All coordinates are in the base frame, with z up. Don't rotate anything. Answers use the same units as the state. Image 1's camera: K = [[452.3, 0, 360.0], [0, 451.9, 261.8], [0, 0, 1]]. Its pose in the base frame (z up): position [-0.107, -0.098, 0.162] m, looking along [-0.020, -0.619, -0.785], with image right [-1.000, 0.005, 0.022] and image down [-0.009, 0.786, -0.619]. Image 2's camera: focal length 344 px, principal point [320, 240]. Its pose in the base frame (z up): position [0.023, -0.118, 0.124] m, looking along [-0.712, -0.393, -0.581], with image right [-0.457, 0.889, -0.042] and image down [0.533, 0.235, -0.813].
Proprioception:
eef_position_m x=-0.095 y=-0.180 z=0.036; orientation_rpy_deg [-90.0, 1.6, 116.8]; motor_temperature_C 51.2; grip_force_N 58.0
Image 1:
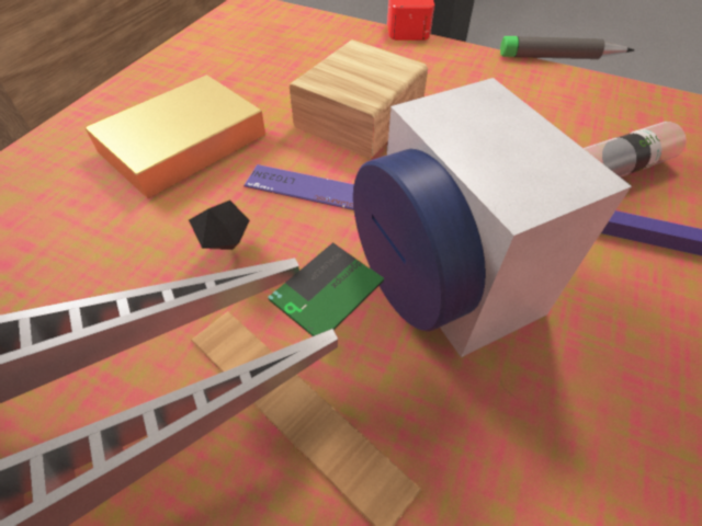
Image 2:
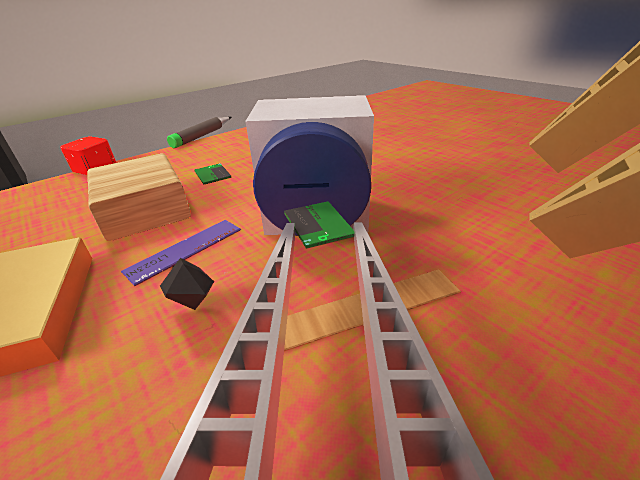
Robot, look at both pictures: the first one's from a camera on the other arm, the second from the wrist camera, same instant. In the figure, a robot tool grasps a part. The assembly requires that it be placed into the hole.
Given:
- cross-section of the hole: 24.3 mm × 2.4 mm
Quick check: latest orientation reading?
[-90.0, 1.6, 116.8]
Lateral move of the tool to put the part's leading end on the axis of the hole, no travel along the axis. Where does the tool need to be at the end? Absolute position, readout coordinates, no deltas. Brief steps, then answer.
Now at x=-0.095 y=-0.180 z=0.036
Move by x=0.000 y=0.000 z=0.006
x: -0.095 + 0.000 = -0.095
y: -0.180 + 0.000 = -0.180
z: 0.036 + 0.006 = 0.042
Answer: x=-0.095 y=-0.180 z=0.042
